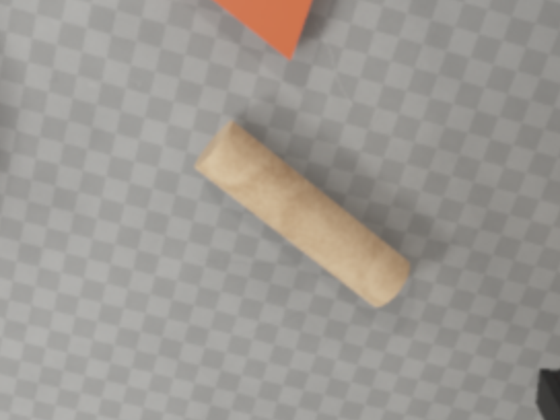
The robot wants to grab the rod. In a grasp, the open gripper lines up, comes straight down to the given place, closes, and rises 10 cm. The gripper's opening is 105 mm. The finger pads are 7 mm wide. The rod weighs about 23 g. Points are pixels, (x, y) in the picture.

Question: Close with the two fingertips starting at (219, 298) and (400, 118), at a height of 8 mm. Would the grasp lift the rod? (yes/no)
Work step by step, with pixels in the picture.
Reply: Way in: clear.
The fingers overlap it by 15 mm from their tips.
Width at the pads: 22 mm
Once gripped, the pads press on it head-on.
Weight: about 23 g
Center of mass: (304, 215), 1 mm horizontally from the middle of where it's gripped
The pads can hold that.
Answer: yes
